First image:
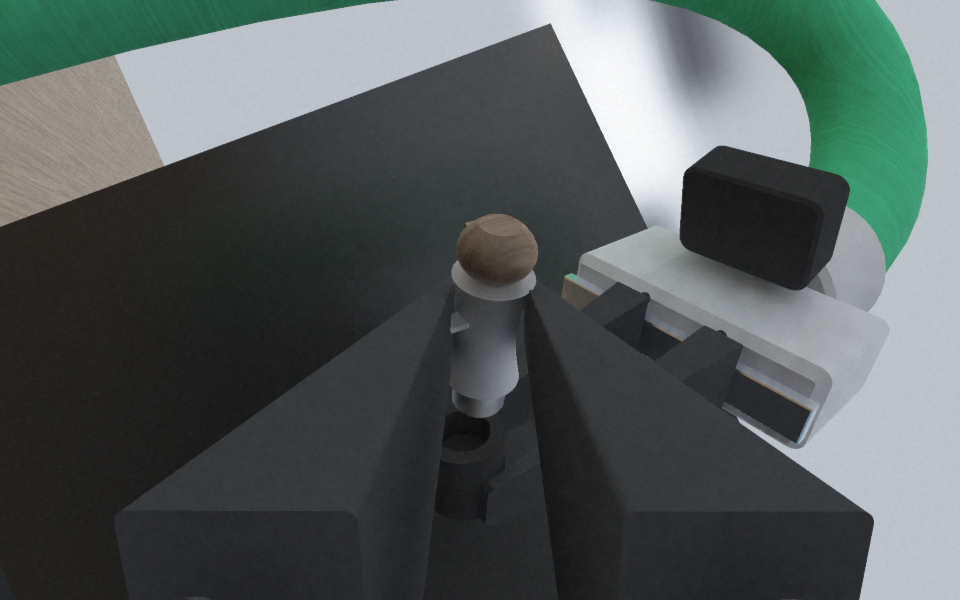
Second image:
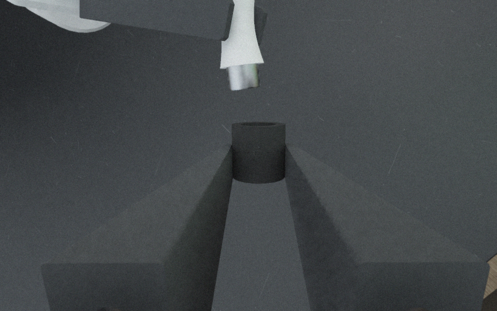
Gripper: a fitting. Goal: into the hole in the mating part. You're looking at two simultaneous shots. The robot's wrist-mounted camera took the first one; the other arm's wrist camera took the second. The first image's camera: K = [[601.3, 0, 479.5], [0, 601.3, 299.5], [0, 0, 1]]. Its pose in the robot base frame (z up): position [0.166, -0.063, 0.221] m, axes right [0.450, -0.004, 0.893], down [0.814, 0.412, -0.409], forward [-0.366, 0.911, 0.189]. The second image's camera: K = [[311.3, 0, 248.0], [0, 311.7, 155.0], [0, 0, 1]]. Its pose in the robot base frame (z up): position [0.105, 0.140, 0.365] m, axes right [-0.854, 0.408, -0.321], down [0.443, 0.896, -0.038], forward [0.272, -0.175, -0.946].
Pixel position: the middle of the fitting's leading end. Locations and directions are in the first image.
[477, 398]
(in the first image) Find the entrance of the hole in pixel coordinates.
[462, 430]
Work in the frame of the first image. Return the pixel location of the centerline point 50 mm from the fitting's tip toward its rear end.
[499, 233]
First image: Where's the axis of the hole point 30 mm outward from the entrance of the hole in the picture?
[459, 345]
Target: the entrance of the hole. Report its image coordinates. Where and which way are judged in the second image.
[258, 124]
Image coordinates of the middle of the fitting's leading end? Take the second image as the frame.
[244, 88]
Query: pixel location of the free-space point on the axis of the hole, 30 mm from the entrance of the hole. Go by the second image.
[258, 53]
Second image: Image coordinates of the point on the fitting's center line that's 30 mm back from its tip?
[235, 14]
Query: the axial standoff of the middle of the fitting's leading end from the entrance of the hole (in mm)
15 mm
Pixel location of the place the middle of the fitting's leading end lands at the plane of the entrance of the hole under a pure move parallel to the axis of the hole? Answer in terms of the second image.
[245, 124]
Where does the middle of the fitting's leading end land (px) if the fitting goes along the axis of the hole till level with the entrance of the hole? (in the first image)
[478, 440]
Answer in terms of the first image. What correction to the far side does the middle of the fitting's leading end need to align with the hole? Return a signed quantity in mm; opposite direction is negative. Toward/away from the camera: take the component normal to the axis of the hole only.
4
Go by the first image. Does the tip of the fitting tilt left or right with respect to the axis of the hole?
Left
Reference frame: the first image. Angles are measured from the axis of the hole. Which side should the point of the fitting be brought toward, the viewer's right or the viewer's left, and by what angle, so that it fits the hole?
The viewer's right, 6°
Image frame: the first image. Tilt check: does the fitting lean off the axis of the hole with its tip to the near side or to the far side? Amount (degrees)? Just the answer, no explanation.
Far side, 4°
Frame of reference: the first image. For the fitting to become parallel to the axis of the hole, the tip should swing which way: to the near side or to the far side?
Near side
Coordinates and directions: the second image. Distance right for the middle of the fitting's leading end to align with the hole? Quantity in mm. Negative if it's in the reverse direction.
6
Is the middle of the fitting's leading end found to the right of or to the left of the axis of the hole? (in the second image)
Left
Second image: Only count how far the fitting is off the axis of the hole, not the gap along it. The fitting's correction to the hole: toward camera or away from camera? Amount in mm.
Away from camera, 1 mm.
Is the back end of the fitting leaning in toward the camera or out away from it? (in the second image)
toward
